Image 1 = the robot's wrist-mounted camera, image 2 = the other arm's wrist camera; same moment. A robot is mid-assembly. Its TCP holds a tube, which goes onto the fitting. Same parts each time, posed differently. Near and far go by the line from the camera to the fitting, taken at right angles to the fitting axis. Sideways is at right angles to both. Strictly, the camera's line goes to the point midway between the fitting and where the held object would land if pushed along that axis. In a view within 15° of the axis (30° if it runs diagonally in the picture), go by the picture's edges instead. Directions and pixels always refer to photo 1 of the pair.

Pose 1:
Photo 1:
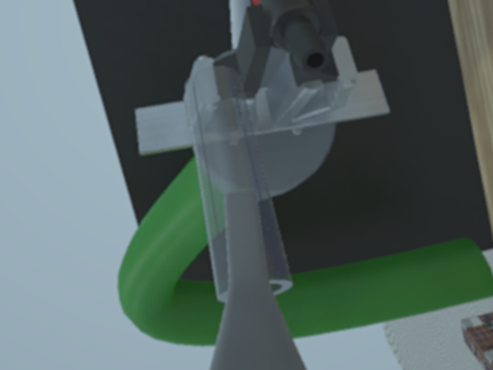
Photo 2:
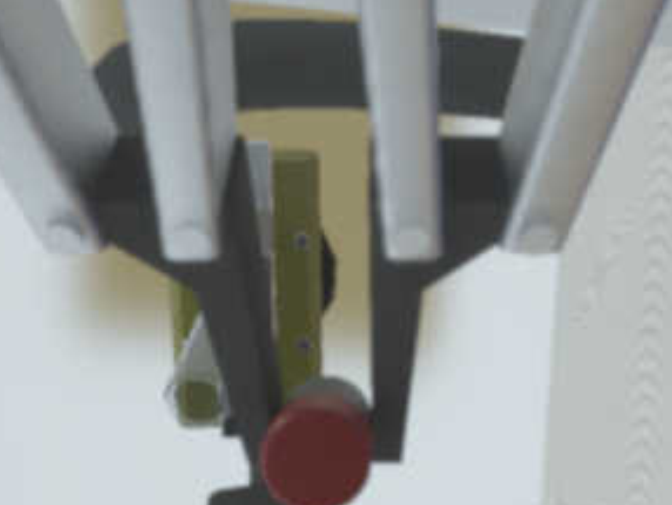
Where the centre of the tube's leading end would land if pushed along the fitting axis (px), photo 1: (210, 71)

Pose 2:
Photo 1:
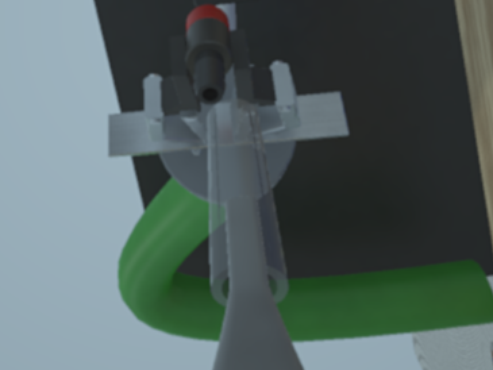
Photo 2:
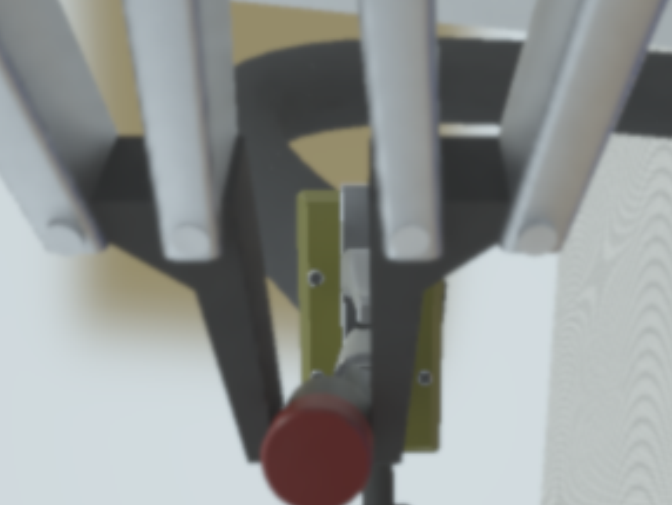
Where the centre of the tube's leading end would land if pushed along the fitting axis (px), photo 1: (230, 94)

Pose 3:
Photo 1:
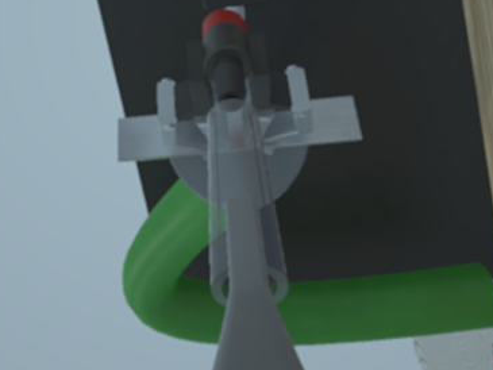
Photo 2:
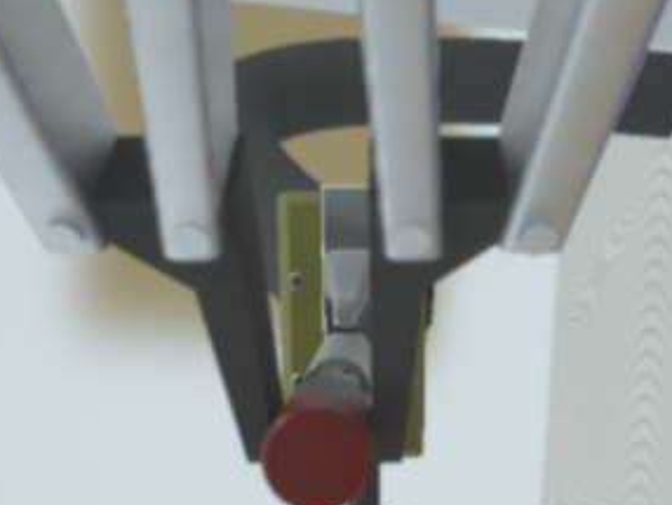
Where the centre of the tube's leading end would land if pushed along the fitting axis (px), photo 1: (231, 101)
